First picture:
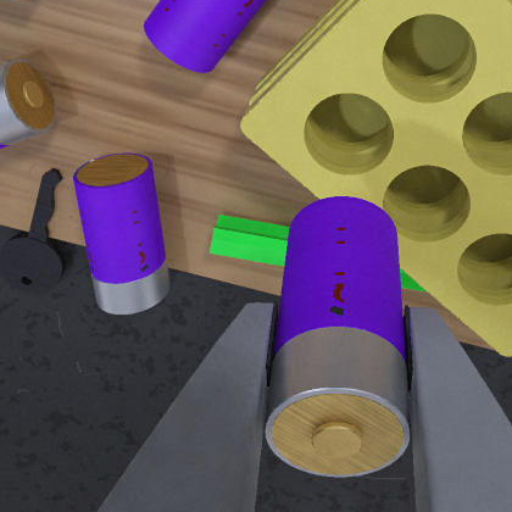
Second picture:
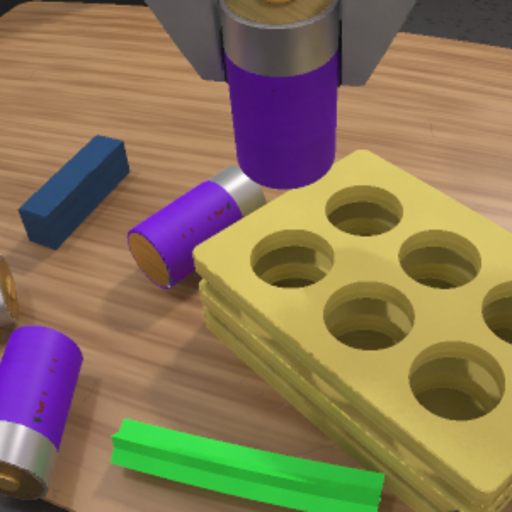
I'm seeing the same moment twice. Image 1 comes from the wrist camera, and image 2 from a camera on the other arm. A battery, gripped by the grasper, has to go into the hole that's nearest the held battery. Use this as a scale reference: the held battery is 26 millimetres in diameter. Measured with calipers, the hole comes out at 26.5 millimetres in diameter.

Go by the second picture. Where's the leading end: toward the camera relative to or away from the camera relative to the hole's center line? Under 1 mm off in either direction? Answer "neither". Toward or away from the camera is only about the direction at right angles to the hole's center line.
toward
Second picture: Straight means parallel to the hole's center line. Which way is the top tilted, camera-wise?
Toward the camera.
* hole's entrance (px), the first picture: (348, 134)
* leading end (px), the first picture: (342, 237)
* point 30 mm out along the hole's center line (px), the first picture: (344, 184)
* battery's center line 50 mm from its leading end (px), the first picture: (337, 436)
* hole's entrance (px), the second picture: (292, 257)
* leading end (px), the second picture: (286, 153)
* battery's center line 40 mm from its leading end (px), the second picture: (280, 29)
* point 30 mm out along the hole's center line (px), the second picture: (288, 181)
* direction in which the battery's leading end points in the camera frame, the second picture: [0.05, 0.63, 0.78]
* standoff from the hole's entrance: 44.4 mm
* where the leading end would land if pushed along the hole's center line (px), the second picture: (291, 272)
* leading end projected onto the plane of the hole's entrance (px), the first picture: (349, 154)
